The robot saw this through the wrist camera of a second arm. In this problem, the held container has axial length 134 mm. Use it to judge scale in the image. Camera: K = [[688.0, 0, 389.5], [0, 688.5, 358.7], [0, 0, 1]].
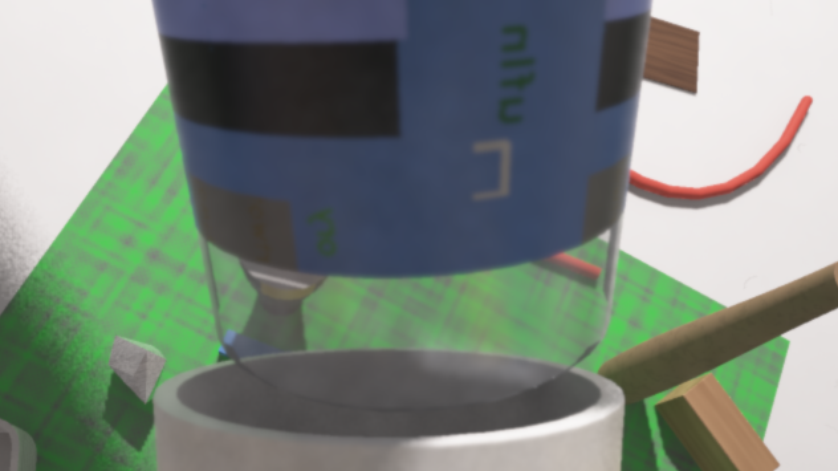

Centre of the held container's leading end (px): x=410, y=309
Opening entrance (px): x=389, y=381
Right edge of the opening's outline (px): x=593, y=382
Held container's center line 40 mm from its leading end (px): x=402, y=54
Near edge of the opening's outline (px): x=384, y=437
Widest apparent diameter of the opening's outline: 423 px
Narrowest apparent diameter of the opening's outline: 88 px
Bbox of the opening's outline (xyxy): [177, 350, 600, 437]
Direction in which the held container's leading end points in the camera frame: [0.04, 0.86, 0.51]
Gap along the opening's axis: 11.0 mm
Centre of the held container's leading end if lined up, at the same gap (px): x=389, y=313
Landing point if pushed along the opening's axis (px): x=410, y=373
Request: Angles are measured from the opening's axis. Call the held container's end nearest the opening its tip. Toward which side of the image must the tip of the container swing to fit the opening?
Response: Left
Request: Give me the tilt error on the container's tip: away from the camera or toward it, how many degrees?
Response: Away from the camera, 21°
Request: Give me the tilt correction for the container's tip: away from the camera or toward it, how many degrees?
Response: Toward the camera, 21°
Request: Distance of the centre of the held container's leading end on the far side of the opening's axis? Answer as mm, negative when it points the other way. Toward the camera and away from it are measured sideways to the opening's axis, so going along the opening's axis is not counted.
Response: 6.5
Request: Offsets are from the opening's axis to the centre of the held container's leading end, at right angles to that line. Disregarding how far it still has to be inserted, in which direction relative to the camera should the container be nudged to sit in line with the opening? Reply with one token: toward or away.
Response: toward
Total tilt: 21 degrees
